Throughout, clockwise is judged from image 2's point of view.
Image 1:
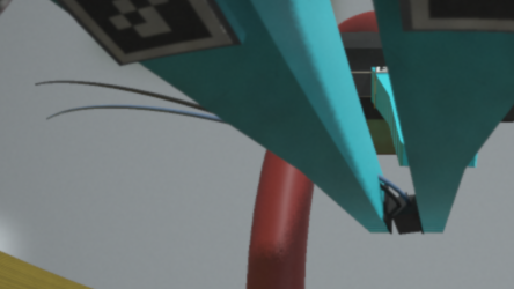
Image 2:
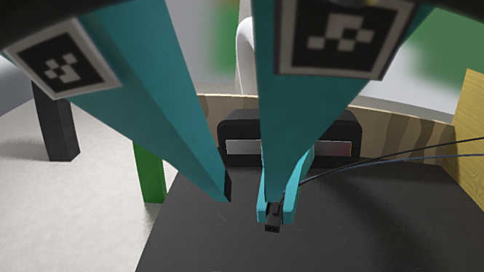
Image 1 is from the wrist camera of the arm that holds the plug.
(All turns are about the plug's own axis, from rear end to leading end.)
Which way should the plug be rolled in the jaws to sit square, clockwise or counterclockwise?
counterclockwise
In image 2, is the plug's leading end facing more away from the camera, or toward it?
toward
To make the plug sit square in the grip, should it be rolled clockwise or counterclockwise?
counterclockwise
